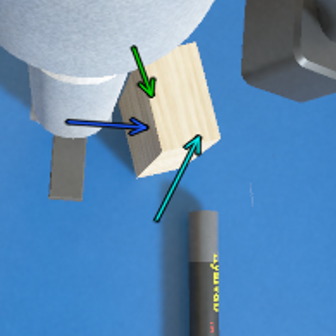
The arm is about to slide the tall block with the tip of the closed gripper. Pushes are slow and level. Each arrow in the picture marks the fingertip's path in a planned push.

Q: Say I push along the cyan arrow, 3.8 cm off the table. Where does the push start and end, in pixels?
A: From [156, 220] to [198, 137]

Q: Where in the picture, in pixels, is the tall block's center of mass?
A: [162, 118]

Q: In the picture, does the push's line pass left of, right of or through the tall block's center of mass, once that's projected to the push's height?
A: Right of it

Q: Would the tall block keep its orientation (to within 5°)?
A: No.
